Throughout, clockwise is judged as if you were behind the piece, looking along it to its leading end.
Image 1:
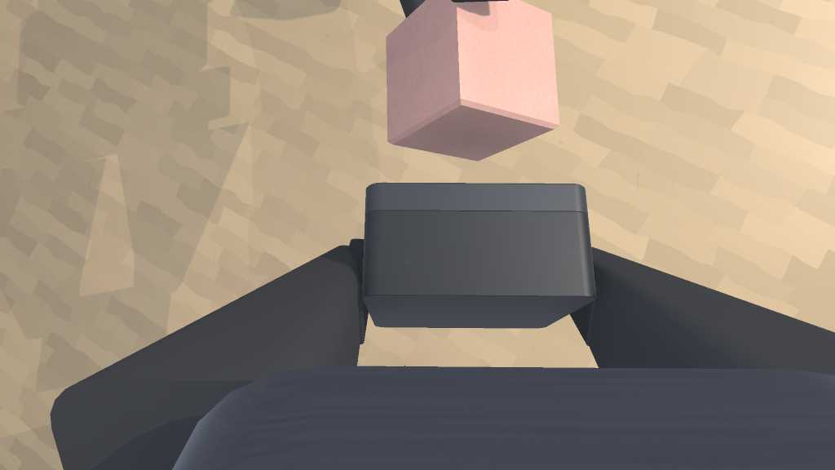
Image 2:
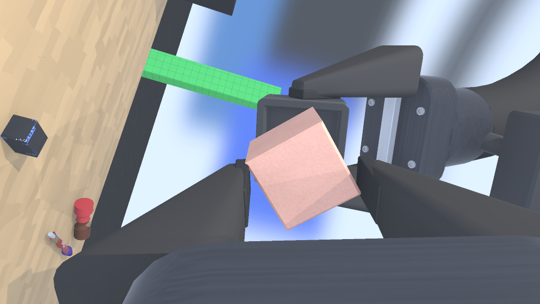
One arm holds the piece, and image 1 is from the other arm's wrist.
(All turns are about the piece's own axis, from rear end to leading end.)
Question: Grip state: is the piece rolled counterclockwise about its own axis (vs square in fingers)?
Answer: yes

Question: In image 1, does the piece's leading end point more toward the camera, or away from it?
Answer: toward
